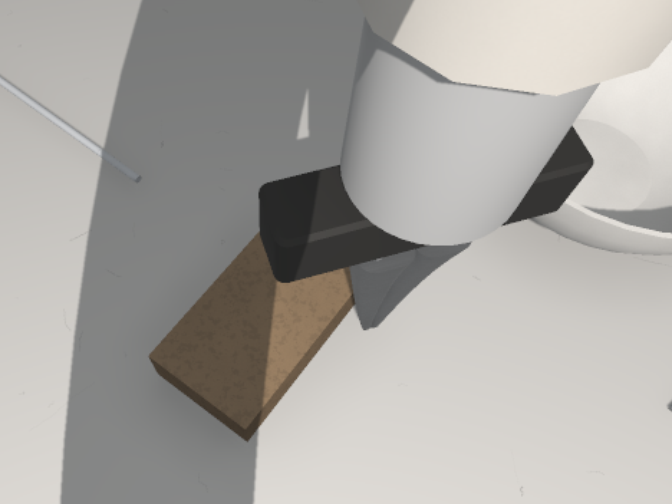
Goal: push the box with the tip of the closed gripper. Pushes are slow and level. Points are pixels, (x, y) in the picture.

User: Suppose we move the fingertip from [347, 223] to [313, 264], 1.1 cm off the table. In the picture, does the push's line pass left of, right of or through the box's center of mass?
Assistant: Through it

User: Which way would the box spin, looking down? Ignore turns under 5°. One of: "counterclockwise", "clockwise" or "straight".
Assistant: straight
